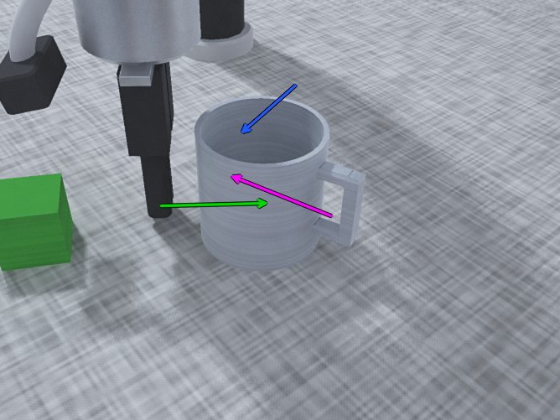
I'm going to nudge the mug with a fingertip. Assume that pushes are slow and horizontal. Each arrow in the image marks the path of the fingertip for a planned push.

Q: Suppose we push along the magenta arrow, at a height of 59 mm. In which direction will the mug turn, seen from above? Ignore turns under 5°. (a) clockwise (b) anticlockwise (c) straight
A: a
